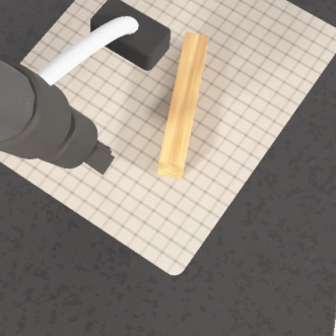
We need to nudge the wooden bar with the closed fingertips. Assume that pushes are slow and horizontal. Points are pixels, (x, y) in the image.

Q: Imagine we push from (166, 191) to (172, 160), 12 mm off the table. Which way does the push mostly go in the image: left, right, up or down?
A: up

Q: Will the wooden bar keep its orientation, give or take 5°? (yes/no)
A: yes
